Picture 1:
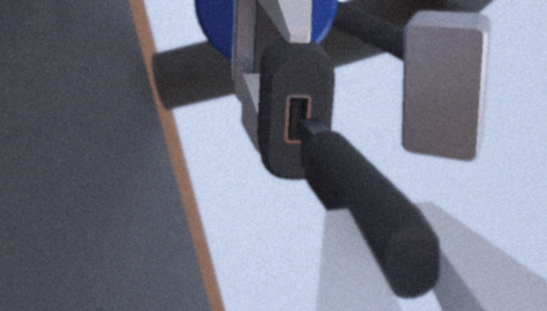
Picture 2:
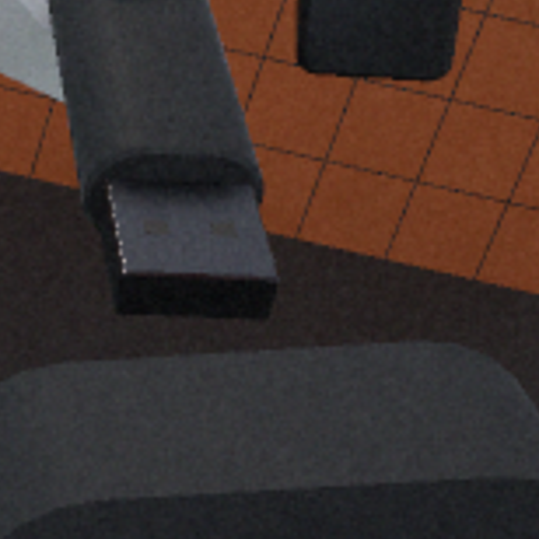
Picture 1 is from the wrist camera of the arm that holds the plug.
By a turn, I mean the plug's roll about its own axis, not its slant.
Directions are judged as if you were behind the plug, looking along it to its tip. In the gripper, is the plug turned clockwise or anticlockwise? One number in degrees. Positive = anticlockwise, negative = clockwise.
0
